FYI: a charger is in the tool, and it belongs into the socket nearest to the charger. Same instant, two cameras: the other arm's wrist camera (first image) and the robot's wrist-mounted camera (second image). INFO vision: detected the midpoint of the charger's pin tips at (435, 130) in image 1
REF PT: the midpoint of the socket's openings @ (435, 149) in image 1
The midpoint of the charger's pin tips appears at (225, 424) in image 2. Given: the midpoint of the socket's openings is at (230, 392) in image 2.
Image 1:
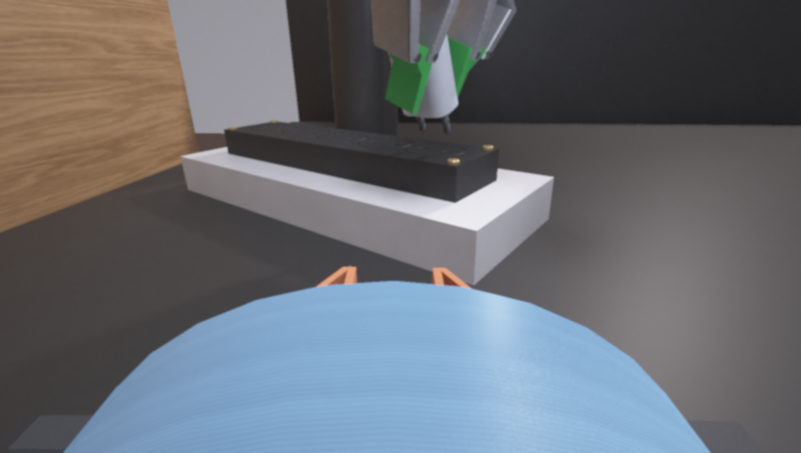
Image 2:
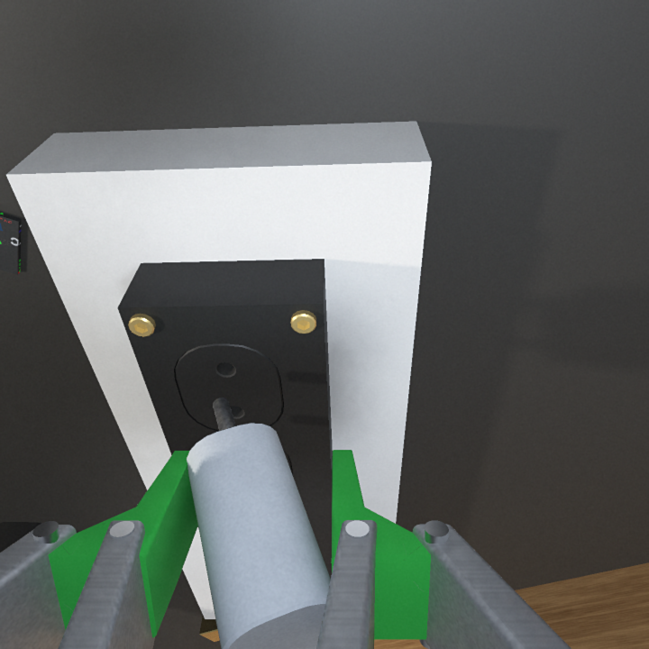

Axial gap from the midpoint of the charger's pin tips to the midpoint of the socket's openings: 12 mm
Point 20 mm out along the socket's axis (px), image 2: (219, 445)
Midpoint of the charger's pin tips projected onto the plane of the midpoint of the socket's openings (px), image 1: (434, 150)
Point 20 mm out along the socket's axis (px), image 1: (435, 118)
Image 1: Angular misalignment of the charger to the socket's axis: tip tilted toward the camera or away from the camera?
Away
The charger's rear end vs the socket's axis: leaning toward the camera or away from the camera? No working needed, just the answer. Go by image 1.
Toward
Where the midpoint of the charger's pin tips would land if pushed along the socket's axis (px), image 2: (231, 392)
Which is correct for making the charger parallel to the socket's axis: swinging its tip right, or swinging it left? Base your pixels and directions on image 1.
Left
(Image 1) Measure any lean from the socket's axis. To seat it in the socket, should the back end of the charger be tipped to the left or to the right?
right
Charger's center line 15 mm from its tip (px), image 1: (430, 109)
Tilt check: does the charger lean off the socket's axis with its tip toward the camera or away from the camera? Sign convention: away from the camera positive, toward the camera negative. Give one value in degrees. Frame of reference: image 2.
6
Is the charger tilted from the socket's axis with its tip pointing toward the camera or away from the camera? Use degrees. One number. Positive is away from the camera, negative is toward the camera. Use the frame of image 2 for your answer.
6
